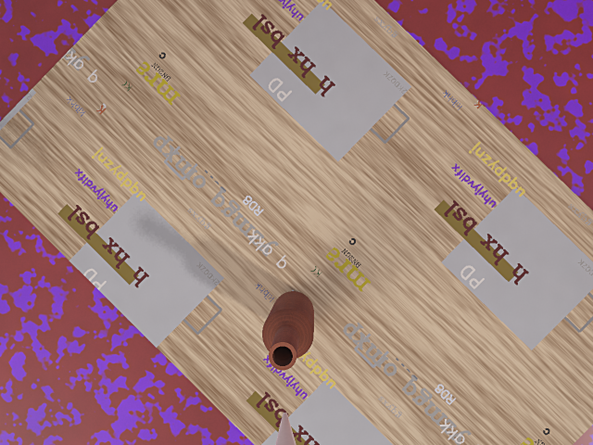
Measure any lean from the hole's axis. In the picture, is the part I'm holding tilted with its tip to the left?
Yes

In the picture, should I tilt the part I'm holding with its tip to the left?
No

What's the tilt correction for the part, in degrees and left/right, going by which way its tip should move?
3° right

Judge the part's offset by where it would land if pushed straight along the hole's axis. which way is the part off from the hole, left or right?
right

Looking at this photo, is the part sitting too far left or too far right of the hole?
It's sitting too far right.

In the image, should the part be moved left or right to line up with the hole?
Left
